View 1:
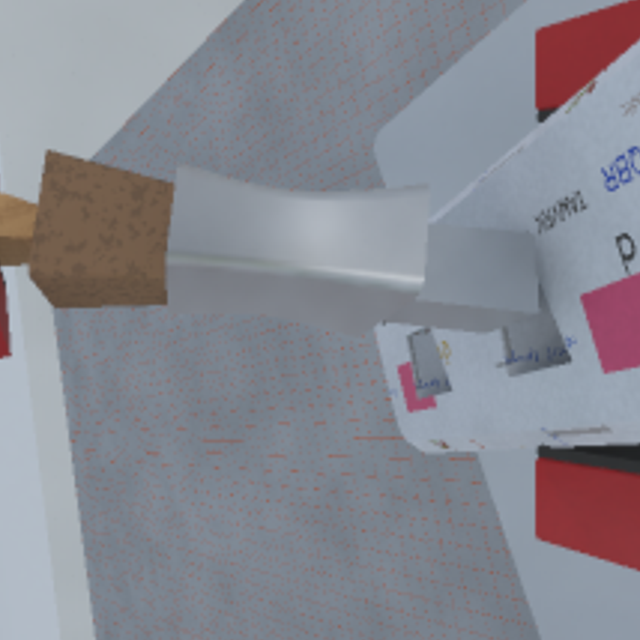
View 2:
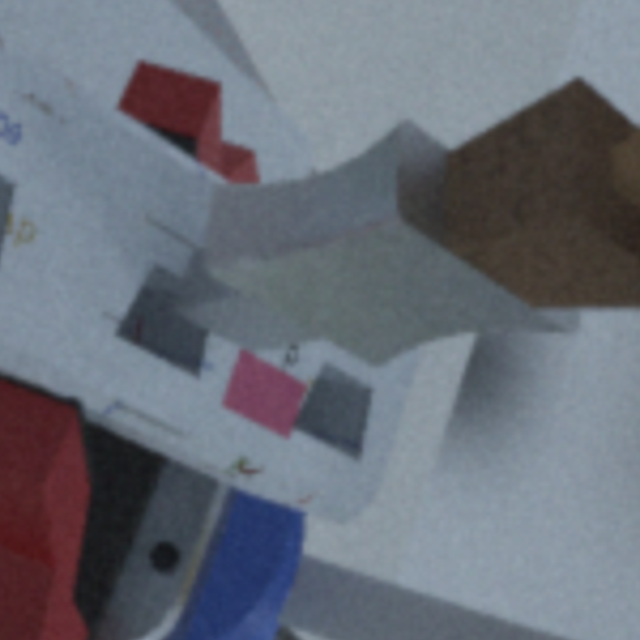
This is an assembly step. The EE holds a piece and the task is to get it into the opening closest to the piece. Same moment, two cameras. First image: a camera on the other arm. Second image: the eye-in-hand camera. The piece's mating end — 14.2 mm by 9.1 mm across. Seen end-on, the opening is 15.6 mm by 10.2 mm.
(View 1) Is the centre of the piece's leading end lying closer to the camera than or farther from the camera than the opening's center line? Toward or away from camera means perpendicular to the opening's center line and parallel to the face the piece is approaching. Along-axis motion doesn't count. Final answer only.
closer
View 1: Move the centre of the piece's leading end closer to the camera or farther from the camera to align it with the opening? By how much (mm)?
4 mm farther
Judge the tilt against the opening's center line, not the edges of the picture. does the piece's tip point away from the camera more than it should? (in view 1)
no
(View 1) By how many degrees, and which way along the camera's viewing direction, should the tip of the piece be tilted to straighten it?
5° away from the camera
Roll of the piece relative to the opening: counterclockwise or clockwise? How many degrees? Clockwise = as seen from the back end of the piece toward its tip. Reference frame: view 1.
0°
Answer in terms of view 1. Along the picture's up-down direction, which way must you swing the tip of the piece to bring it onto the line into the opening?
Upward
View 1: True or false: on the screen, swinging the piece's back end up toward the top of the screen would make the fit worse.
True
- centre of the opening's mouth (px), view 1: (525, 326)
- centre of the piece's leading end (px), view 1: (515, 284)
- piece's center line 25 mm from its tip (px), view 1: (284, 260)
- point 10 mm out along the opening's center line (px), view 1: (436, 341)
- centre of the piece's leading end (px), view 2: (214, 300)
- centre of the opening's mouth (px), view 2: (171, 318)
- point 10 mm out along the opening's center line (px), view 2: (229, 329)
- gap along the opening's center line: 2 mm
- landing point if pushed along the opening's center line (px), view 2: (205, 298)
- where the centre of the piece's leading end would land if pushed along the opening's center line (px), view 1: (530, 282)
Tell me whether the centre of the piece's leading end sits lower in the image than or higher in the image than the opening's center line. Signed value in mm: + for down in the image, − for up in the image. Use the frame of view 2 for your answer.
-3
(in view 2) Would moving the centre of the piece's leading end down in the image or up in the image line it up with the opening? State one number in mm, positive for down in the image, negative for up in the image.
+3
